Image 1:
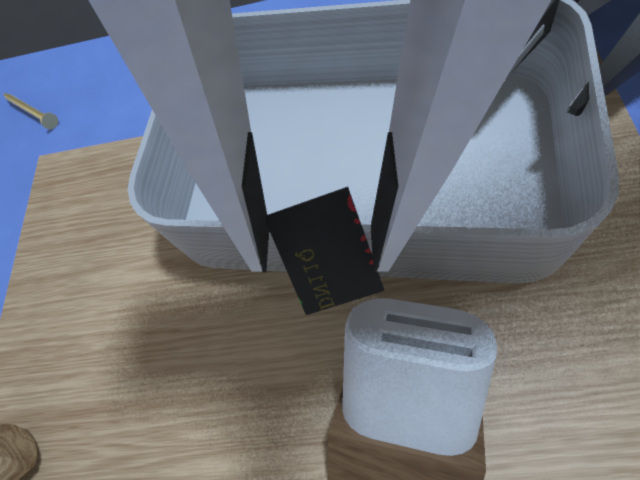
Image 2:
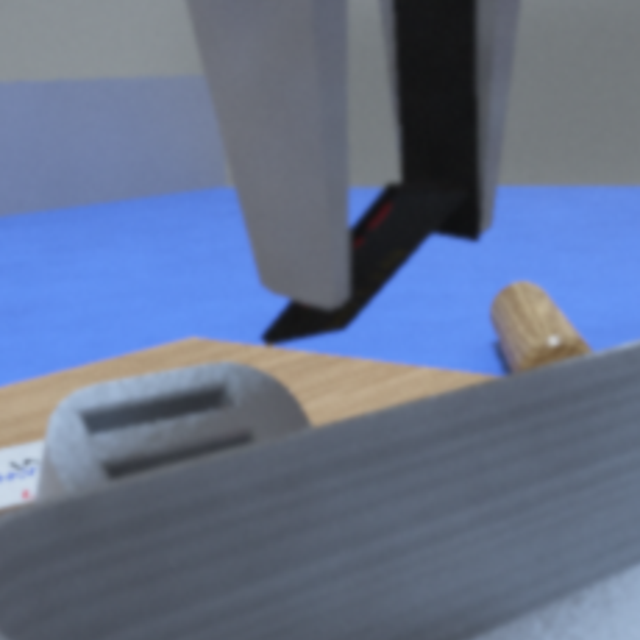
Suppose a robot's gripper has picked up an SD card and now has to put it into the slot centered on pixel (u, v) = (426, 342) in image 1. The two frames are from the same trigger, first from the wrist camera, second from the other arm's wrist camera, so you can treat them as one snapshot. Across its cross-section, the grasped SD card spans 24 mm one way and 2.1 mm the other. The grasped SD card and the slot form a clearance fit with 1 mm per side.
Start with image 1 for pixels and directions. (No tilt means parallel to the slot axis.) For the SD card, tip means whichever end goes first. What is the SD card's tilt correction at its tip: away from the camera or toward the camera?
The tip needs 2° away from the camera.
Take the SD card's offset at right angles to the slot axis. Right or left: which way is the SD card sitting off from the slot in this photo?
left
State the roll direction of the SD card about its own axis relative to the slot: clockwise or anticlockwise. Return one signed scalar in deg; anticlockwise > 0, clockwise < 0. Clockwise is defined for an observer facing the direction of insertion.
16
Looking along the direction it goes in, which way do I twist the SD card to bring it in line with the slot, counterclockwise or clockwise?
Twist it 16° clockwise.
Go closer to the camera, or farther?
Closer.
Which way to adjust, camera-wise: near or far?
Near.
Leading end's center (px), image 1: (344, 302)
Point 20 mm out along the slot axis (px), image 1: (434, 284)
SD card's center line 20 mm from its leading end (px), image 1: (321, 241)
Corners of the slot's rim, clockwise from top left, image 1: (382, 330), (472, 346), (473, 355), (380, 339)
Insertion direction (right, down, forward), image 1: [0.00, 0.89, 0.45]
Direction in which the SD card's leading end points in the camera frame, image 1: [0.35, 0.88, 0.32]
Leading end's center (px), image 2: (304, 334)
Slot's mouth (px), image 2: (160, 407)
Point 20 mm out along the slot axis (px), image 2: (187, 323)
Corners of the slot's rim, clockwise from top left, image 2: (80, 413), (226, 384), (236, 402), (90, 433)
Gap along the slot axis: 10.7 mm
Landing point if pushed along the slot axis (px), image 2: (285, 375)
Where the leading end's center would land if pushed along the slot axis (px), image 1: (343, 331)
